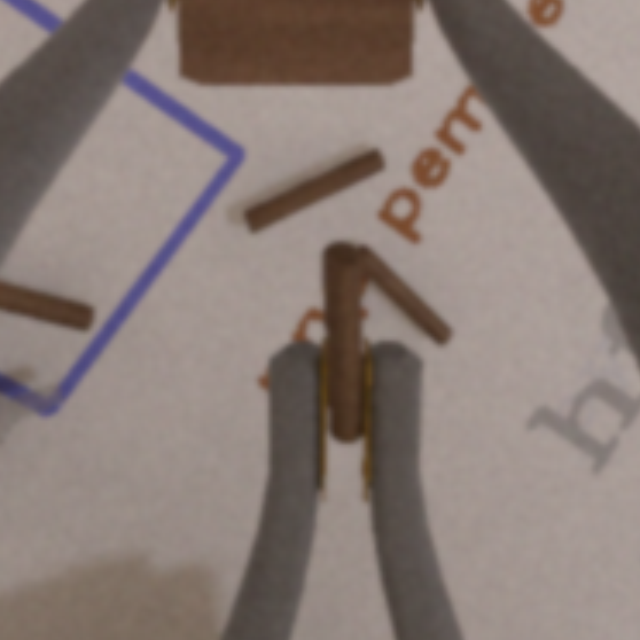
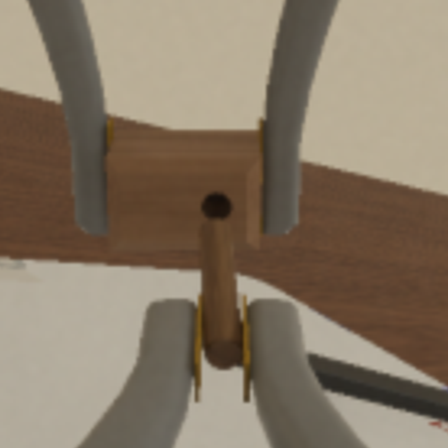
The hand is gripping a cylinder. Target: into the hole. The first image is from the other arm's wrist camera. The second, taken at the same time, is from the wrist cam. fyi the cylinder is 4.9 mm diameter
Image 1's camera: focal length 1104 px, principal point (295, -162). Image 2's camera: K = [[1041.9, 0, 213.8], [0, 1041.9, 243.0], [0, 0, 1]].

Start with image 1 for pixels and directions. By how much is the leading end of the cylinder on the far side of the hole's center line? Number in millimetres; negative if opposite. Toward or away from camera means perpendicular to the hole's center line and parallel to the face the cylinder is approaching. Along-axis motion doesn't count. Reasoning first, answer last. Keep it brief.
Image 1: tip at (340, 254), hole at (342, 64)
Image 2: tip at (215, 232), hole at (216, 207)
Let g be the gap along the axis, d the offset away from image 1's camera, and s the offset to the right in image 1
s ≈ 0.0 mm
In image 1 it looks 22.8 mm out along the axis: 0.91 g - 0.42 d = 22.8
In image 2 it looks 3.7 mm out along the axis: 0.29 g + 0.95 d - 0.06 s = 3.7
Solving: g = 23.5 mm, d = -3.3 mm
Final answer: -3.3

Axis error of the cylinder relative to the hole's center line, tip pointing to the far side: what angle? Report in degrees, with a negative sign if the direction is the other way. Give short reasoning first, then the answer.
Tip at (340, 254)
30 mm back along its center line: (346, 424)
If it were straight, that would be at (338, 460)
The difference has a component of 32.7 px to the far side
At about 5.81 px/mm, that's 32.7 / 5.81 = 5.6 mm
Its back end leans asin(5.6 / 30) = 11° that way, so its tip points to the near side
Final answer: -11

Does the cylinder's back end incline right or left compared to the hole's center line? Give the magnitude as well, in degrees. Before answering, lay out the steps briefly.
Tip at (340, 254)
30 mm back along its center line: (346, 424)
If it were straight, that would be at (338, 460)
The difference has a component of 7.7 px right
At about 7.63 px/mm, that's 7.7 / 7.63 = 1.0 mm
Its back end leans asin(1.0 / 30) = 2° that way, so its tip points left
Final answer: Right, 2°
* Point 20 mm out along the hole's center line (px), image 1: (341, 212)
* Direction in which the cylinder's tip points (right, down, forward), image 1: [-0.04, -0.91, -0.41]
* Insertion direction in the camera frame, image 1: [0.00, -0.97, -0.23]
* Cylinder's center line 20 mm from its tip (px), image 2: (220, 306)
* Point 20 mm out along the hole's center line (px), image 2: (216, 245)
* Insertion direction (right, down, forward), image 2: [0.01, -0.33, 0.95]
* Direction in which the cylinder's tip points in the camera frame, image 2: [-0.04, -0.50, 0.87]
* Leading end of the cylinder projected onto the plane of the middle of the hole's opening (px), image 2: (215, 188)
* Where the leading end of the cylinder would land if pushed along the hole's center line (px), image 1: (342, 76)

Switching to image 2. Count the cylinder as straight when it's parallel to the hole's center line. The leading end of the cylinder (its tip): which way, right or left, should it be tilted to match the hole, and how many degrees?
Right, 3°

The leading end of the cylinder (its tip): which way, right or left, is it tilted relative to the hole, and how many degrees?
Left, 3°
